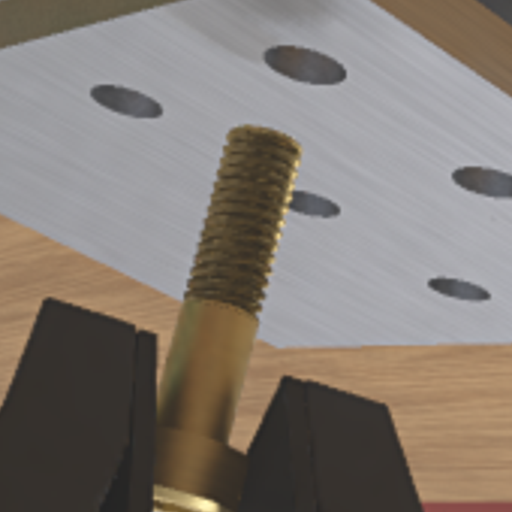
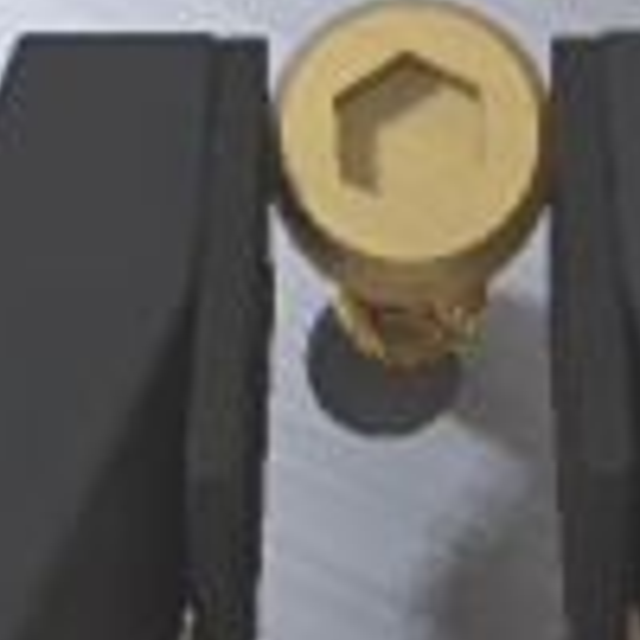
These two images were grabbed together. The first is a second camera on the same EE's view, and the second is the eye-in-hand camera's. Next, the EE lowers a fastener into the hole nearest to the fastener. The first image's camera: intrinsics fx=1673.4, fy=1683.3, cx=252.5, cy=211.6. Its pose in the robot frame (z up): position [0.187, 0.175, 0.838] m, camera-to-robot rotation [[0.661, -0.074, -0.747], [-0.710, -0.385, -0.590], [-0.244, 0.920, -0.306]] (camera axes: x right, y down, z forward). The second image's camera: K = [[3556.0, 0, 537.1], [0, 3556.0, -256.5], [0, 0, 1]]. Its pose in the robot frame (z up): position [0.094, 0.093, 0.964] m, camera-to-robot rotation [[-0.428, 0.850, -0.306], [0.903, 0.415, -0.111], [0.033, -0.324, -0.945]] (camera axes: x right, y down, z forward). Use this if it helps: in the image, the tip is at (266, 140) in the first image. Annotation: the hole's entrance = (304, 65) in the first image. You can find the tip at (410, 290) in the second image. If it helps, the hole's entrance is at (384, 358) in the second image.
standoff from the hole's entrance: 8.0 mm
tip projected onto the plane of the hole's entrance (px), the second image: (410, 317)
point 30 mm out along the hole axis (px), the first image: (230, 352)
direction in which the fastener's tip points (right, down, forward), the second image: [-0.03, 0.32, 0.95]
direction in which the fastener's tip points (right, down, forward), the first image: [0.24, -0.92, 0.31]
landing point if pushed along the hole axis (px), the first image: (285, 68)
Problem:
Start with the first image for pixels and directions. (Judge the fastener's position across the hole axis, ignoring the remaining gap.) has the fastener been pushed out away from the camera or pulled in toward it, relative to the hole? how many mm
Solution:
pushed out away from the camera, 1.9 mm
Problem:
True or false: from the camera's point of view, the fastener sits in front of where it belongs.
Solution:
False
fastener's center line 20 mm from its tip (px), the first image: (215, 331)
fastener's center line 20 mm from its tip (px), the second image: (410, 214)
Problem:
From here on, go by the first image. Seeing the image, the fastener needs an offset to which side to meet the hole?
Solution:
The right
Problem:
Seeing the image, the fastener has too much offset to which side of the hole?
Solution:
The left
